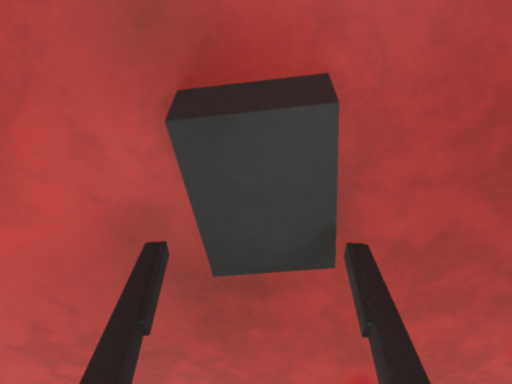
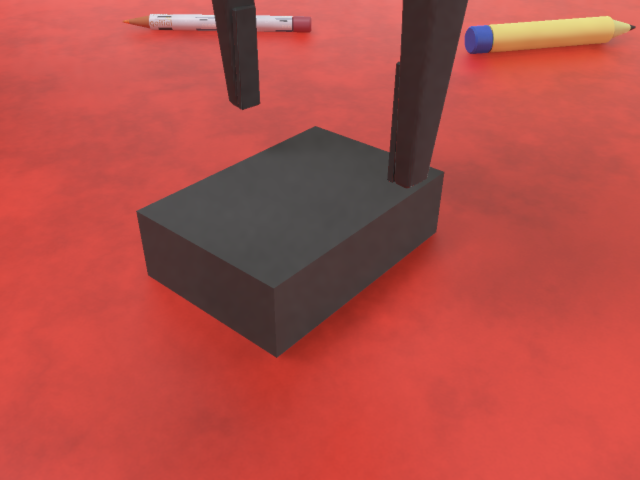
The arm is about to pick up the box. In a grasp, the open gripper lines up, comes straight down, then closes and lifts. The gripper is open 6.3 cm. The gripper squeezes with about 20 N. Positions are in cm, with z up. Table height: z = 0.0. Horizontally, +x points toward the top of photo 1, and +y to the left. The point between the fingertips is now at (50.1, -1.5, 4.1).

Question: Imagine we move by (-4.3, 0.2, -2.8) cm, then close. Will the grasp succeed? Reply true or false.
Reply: false

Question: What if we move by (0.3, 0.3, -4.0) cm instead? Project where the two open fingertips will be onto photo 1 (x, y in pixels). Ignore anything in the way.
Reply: (177, 172) and (321, 173)

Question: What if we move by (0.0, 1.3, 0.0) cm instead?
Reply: (131, 247) and (307, 248)

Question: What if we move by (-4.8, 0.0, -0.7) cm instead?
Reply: (187, 308) and (325, 309)

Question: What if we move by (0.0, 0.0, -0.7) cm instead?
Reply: (171, 233) and (341, 234)
